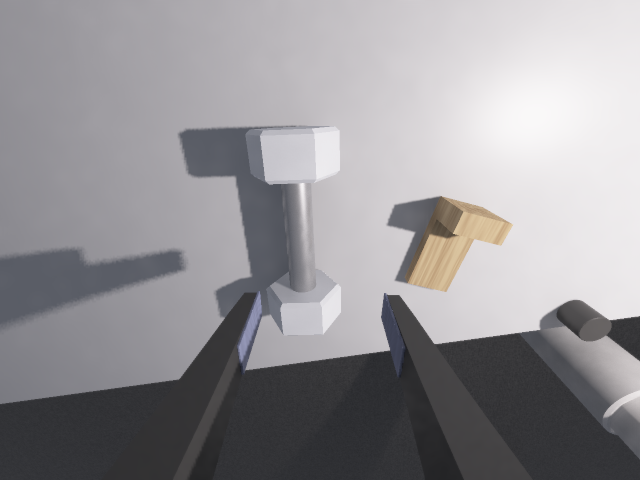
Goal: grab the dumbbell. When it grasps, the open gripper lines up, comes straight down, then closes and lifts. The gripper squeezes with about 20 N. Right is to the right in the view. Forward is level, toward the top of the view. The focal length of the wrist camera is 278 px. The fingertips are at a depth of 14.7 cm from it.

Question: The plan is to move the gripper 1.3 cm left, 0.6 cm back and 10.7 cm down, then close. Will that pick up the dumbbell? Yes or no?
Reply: Yes

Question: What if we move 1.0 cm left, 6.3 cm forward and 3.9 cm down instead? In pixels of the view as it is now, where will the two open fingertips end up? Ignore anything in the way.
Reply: [247, 169] and [361, 170]

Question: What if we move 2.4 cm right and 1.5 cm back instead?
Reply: [306, 325] and [423, 327]

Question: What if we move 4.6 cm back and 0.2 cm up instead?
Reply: [267, 369] and [376, 371]

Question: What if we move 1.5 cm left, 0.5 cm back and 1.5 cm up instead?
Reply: [226, 329] and [357, 331]

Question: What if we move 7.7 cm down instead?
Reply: [281, 242] and [363, 244]

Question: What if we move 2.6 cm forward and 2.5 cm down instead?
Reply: [266, 240] and [378, 241]

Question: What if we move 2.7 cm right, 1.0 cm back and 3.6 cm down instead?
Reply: [314, 282] and [411, 284]

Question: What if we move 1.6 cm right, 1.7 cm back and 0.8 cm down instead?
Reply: [293, 319] and [405, 321]
